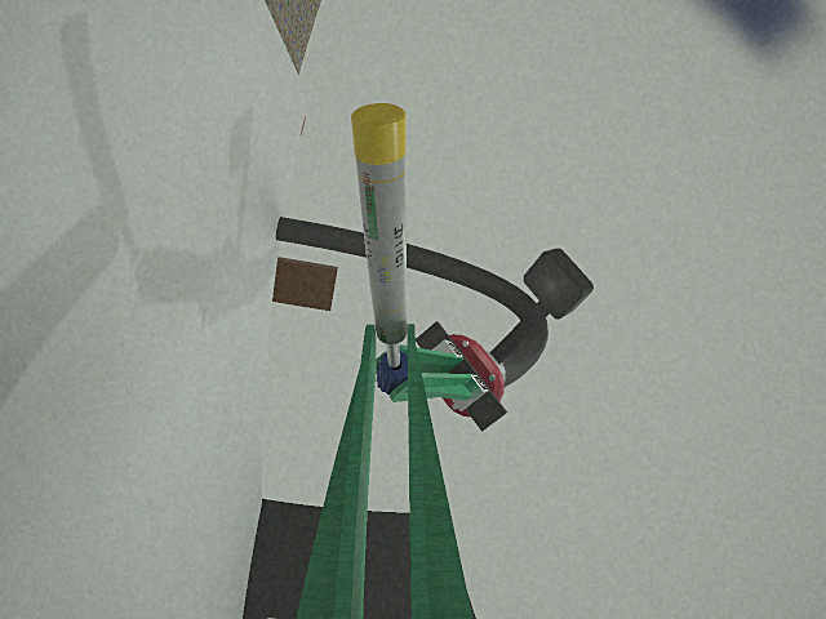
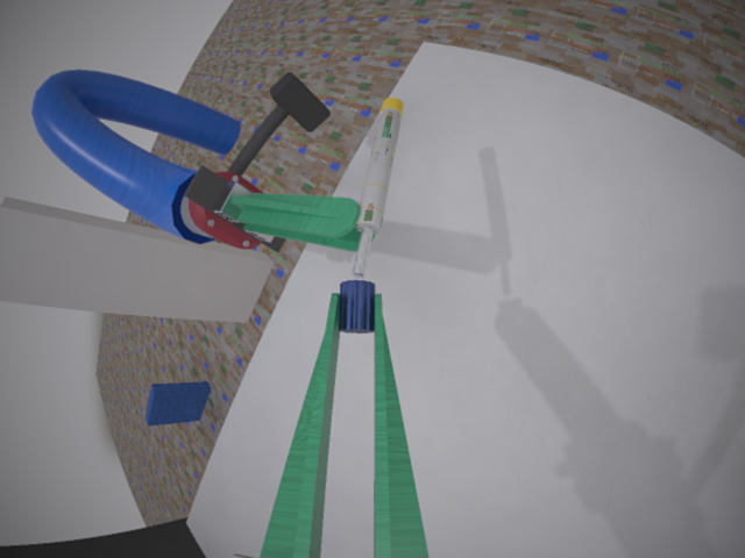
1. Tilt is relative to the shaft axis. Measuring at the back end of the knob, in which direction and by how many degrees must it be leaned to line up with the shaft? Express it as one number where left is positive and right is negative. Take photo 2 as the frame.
+9.4°
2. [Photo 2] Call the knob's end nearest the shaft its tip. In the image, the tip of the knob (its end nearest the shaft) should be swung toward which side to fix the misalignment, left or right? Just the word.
right
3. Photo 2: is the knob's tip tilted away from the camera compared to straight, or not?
no
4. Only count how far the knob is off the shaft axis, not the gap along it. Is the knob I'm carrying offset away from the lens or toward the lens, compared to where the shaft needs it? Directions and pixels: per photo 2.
It's offset toward the lens.
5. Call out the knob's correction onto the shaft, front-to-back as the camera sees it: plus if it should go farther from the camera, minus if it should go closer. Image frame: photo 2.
+1 mm
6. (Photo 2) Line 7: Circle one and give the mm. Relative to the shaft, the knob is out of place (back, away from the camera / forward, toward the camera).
Forward, toward the camera, 1 mm
